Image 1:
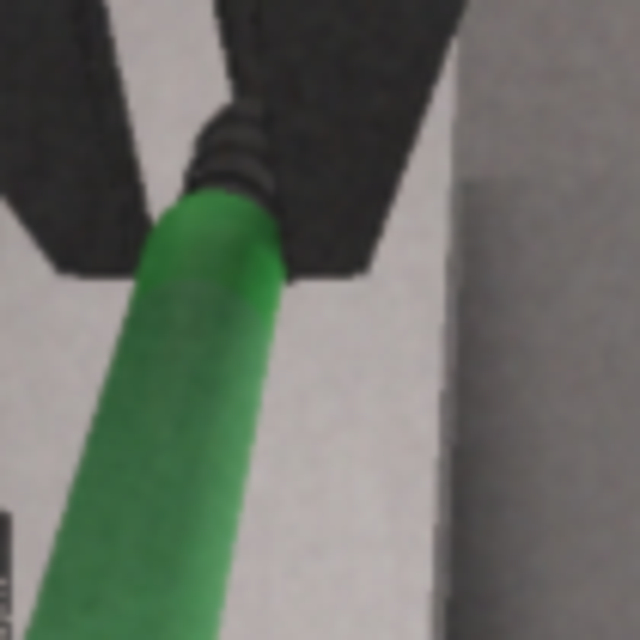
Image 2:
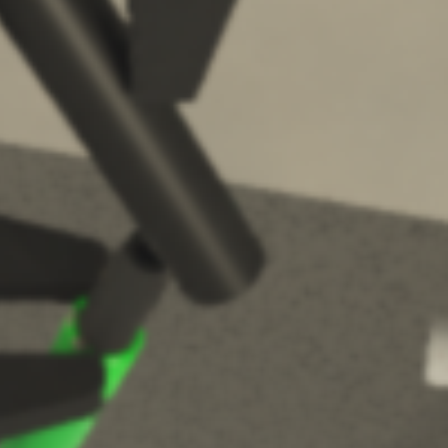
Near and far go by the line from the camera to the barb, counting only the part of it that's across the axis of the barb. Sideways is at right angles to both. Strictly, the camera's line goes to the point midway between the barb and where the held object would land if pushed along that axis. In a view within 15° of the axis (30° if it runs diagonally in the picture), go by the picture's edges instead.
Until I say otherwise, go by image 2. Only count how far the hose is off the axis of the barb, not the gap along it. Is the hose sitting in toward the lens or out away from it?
in
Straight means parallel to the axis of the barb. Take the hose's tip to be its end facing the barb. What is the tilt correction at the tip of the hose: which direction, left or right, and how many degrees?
Left, 45°
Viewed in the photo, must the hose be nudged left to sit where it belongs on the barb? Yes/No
Yes
